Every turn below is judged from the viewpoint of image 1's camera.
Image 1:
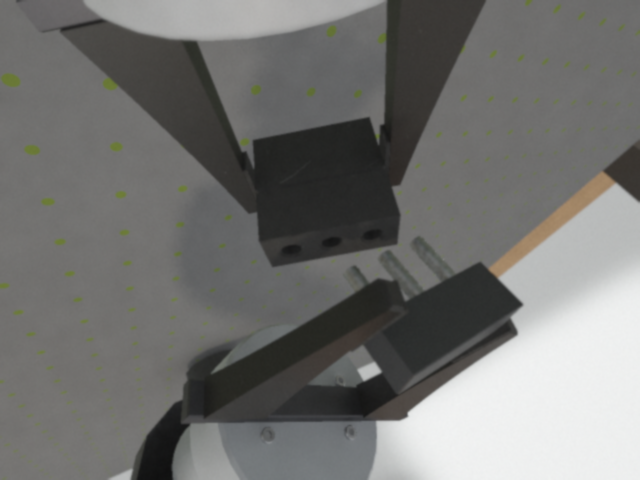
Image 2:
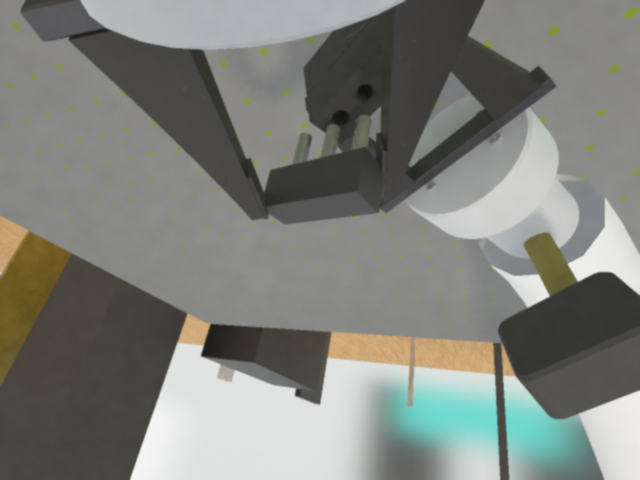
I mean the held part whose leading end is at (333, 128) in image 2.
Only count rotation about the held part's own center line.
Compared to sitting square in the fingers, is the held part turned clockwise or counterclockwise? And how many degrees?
28.6° counterclockwise
